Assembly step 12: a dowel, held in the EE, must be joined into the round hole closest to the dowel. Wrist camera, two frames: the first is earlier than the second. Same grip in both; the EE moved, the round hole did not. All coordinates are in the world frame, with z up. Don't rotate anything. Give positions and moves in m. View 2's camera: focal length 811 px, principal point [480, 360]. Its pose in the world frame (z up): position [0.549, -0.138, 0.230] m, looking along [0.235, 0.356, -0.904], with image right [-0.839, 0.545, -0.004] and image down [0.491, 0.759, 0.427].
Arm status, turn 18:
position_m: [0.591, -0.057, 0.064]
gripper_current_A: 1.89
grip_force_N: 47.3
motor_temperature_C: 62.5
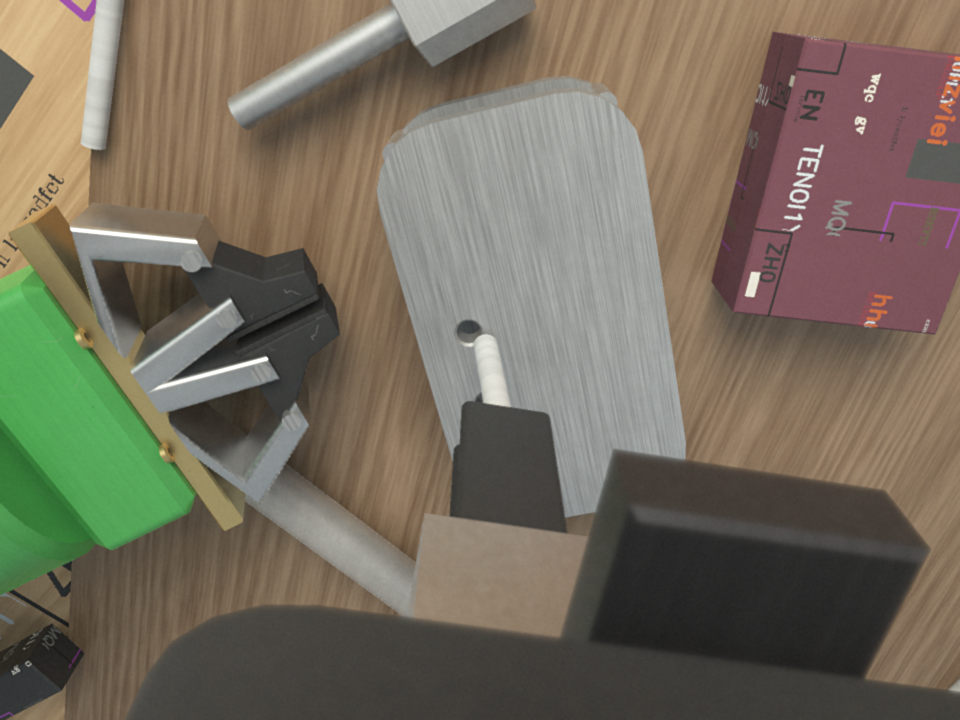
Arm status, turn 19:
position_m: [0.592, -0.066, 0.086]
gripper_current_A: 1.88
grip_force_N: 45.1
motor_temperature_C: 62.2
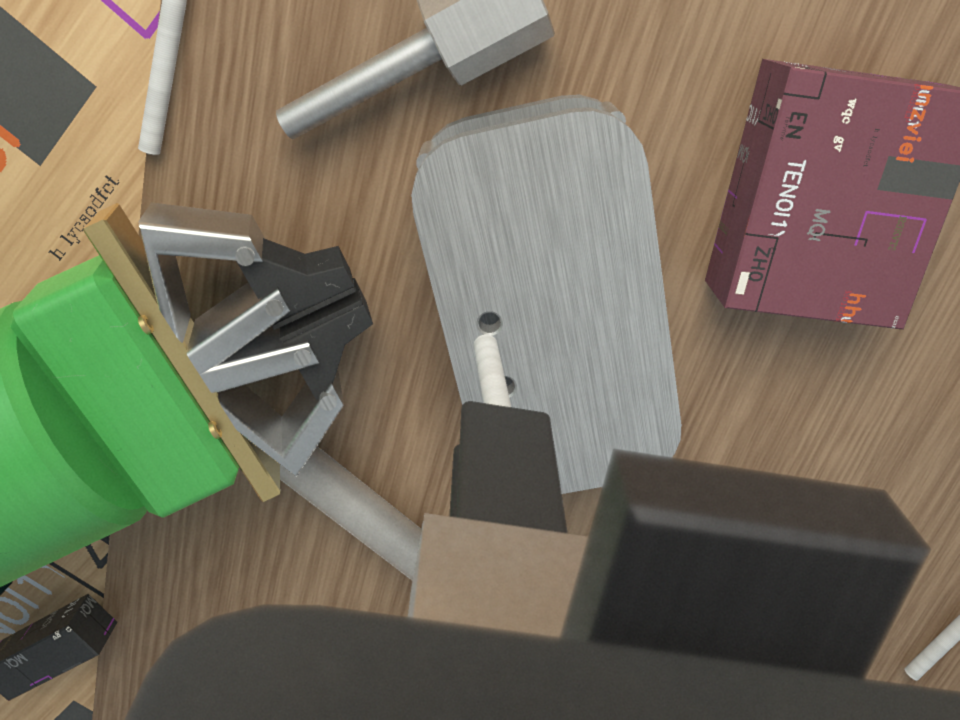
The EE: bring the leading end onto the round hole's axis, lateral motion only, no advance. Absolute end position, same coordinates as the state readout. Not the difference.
[0.593, -0.062, 0.086]
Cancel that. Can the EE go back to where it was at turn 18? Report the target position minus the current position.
[-0.001, 0.009, -0.022]
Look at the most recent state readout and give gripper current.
1.88 A
